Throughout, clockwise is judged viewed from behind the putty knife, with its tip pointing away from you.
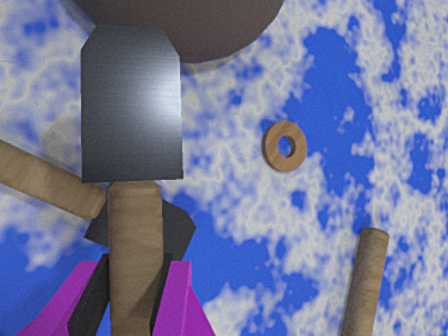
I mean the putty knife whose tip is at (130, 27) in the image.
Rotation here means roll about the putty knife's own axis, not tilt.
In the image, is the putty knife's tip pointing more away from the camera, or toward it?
Away
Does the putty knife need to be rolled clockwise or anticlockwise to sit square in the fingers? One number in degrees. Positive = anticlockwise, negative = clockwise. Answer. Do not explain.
19
